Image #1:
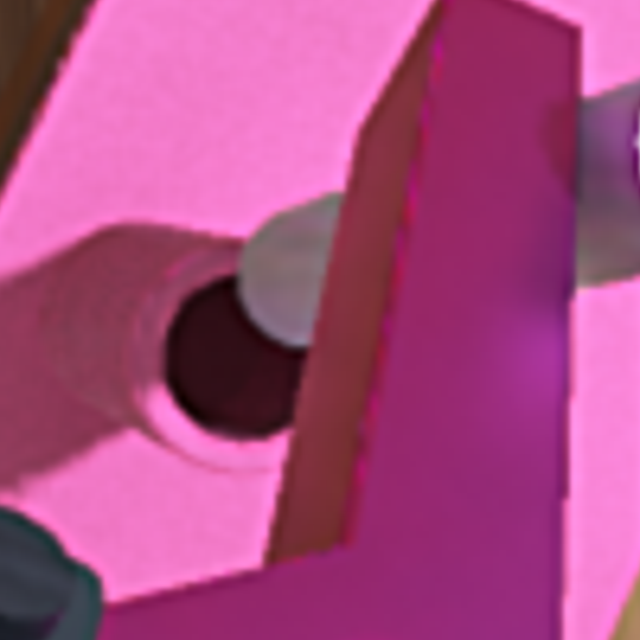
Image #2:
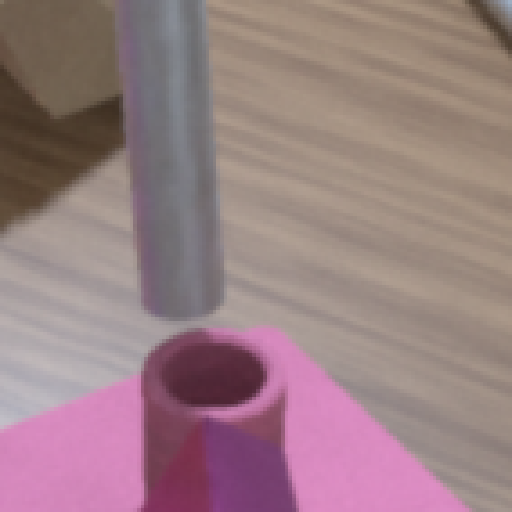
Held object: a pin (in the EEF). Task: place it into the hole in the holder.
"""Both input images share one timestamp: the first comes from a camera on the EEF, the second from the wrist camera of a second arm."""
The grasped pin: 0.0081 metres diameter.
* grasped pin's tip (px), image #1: (307, 275)
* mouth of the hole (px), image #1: (247, 358)
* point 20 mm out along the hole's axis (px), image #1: (310, 381)
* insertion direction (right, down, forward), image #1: [-0.26, 0.09, 0.96]
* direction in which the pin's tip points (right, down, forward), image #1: [-0.31, 0.19, 0.93]
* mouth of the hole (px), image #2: (213, 370)
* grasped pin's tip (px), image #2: (183, 297)
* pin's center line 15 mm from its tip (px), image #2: (172, 160)
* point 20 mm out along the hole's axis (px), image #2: (214, 200)
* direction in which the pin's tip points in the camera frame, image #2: [0.11, 0.87, 0.49]
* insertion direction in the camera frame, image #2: [0.06, 0.81, 0.58]
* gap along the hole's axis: 5 mm
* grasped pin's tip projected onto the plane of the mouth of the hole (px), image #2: (183, 338)
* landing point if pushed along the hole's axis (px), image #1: (291, 271)
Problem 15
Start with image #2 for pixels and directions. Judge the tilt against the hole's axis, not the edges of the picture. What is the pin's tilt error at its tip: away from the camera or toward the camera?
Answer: The tip is off by 5.8° toward the camera.
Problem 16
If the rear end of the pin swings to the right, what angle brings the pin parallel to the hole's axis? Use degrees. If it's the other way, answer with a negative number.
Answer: 3.5
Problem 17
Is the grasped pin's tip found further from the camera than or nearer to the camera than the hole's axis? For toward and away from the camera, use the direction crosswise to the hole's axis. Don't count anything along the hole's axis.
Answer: further
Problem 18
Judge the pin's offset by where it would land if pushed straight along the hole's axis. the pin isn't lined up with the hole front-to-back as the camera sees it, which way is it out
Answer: back, away from the camera
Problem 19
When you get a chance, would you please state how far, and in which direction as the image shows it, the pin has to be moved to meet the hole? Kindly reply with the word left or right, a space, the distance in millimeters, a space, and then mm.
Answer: right 3 mm
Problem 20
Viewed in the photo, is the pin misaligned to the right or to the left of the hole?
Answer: Left
